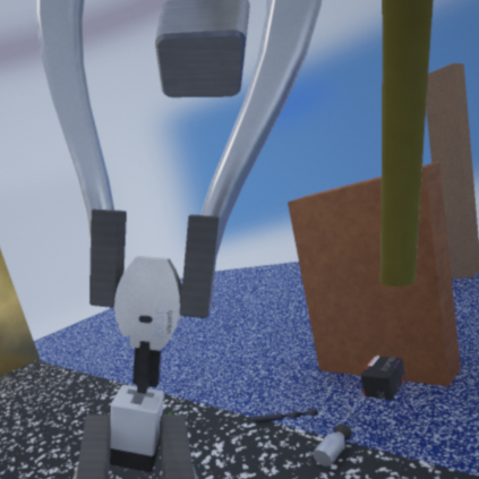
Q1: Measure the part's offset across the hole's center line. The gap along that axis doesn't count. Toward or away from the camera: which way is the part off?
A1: Away from the camera
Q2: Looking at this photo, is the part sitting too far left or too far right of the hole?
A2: It's sitting too far right.
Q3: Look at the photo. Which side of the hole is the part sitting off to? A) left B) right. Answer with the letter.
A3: B
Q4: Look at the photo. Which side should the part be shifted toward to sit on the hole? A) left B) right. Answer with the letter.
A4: A
